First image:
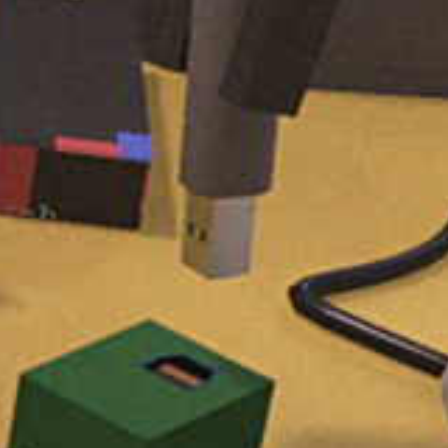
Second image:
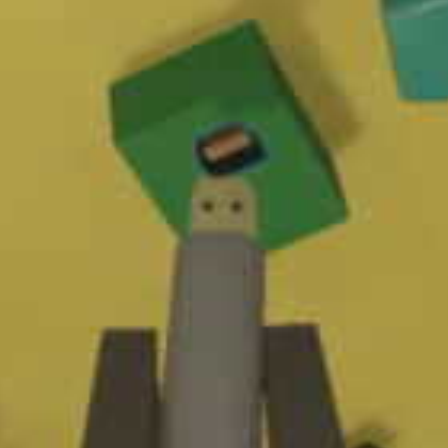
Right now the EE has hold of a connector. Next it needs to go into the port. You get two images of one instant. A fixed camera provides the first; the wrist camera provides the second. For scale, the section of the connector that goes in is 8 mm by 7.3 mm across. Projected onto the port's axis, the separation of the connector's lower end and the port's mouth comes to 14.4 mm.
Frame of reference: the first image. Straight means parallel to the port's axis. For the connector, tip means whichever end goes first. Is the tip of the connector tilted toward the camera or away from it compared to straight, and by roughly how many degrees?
Toward the camera, 7°

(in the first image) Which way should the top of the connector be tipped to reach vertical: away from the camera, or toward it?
toward

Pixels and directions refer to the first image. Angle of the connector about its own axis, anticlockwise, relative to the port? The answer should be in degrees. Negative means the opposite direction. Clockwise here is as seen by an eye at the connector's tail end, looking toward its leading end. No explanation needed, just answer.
-25

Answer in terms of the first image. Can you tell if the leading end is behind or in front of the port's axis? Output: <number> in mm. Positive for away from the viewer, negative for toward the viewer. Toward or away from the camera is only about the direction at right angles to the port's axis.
+4.1

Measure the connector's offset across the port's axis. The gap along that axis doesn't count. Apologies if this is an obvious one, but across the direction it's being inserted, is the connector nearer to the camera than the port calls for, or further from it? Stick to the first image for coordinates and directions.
further
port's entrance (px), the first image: [181, 370]
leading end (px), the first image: [216, 269]
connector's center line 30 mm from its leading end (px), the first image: [236, 59]
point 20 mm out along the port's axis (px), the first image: [207, 243]
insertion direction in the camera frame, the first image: [-0.10, 0.85, 0.52]
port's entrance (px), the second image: [228, 150]
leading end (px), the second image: [224, 198]
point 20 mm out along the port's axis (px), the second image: [248, 249]
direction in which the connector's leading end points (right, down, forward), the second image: [0.06, -0.57, 0.82]
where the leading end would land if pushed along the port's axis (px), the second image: [211, 128]
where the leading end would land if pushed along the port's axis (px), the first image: [198, 360]
